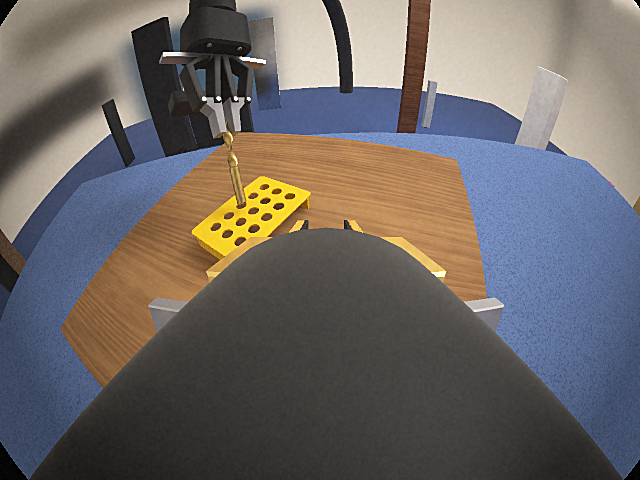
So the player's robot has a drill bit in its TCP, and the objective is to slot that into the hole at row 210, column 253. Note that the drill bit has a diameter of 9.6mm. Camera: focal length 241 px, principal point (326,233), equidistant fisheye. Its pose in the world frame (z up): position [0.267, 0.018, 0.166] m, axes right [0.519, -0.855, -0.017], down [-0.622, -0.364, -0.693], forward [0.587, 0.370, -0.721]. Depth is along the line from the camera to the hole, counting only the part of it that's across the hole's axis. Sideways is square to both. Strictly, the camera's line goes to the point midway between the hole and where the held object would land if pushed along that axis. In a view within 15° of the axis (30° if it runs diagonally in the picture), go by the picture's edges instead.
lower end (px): (242,203)
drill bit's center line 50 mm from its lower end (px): (231,153)
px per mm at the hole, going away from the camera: 0.6
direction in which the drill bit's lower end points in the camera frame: [0.20, 0.95, 0.23]
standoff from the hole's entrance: 8.5 mm
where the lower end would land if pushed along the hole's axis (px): (244,210)
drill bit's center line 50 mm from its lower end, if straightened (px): (229,157)

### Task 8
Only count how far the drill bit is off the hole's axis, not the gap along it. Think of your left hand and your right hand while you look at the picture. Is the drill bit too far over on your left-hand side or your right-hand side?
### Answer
It's too far over on the left-hand side.

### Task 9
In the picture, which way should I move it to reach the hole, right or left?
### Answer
right

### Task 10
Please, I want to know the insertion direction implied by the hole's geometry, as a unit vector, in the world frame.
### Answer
[0.00, 0.00, -1.00]

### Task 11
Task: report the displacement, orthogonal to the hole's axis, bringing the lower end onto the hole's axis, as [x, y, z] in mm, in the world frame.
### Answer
[4.1, -8.9, 0.0]

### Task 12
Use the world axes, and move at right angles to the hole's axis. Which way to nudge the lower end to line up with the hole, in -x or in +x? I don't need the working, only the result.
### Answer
+x

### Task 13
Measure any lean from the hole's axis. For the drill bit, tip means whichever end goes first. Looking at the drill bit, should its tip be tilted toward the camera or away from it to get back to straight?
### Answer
away

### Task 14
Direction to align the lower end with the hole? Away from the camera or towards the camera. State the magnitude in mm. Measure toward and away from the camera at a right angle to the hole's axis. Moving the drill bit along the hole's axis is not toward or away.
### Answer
towards, 5.0 mm

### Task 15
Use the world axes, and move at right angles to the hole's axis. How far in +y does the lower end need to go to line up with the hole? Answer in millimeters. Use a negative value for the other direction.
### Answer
-8.9
